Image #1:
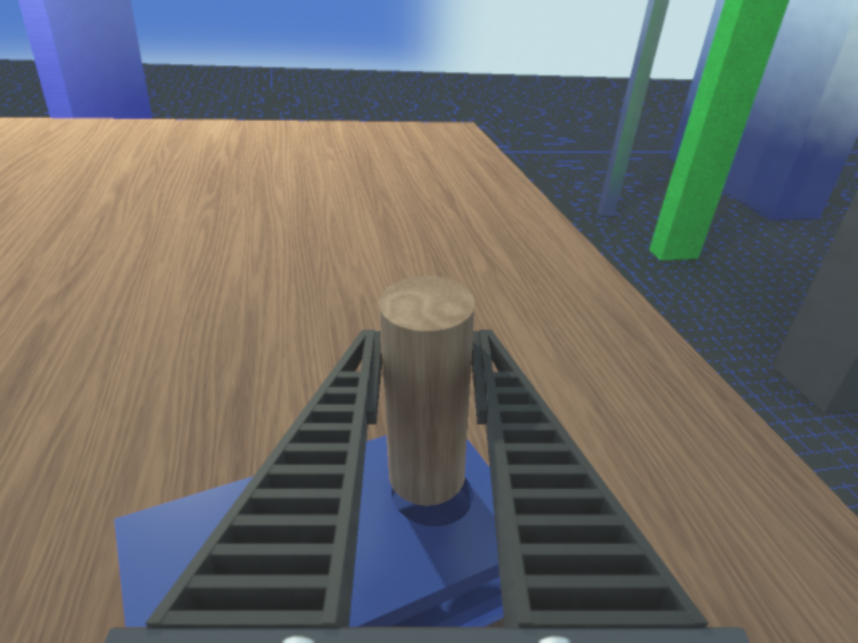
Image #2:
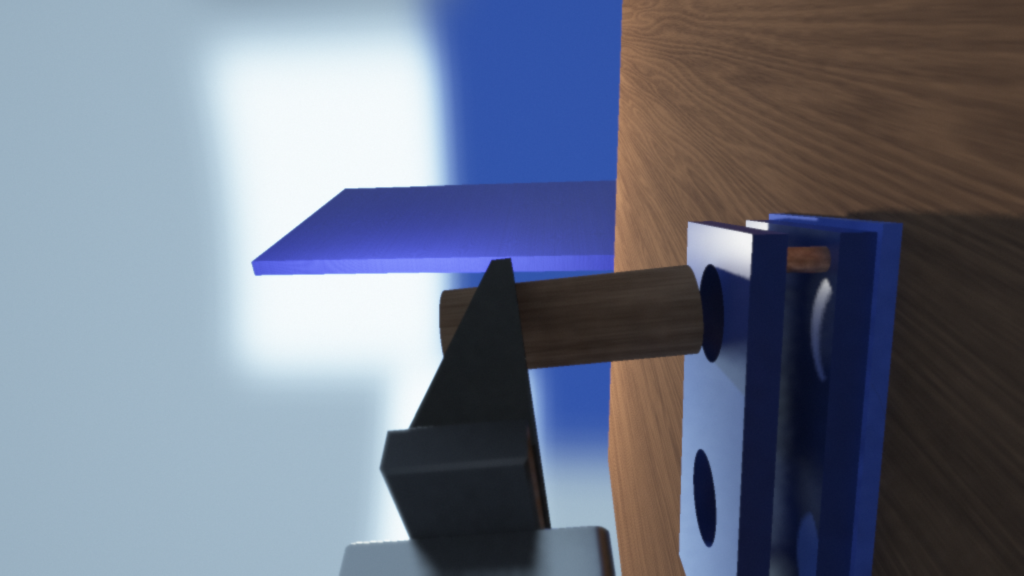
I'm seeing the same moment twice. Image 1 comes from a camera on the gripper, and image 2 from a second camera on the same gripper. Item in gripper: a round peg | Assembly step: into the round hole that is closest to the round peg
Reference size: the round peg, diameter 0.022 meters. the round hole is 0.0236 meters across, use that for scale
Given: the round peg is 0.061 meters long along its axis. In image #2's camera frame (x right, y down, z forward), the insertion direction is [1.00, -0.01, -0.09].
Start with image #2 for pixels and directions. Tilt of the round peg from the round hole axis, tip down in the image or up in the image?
up
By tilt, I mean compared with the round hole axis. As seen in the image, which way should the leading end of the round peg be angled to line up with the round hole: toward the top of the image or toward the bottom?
bottom
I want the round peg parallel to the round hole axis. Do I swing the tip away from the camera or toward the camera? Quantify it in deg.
0°
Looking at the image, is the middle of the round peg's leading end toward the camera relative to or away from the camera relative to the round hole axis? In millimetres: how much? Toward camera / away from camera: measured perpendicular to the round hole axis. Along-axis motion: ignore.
away, 4.2 mm
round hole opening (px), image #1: (432, 492)
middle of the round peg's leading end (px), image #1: (426, 473)
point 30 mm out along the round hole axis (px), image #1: (440, 414)
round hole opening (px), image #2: (710, 313)
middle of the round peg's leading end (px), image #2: (691, 309)
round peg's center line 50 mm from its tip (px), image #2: (490, 329)
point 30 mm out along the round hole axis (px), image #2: (583, 314)
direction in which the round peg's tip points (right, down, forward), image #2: [0.99, -0.10, -0.08]
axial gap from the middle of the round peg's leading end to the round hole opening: 3.5 mm
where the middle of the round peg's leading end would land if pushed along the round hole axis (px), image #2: (705, 309)
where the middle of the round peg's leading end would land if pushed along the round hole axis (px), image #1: (426, 481)
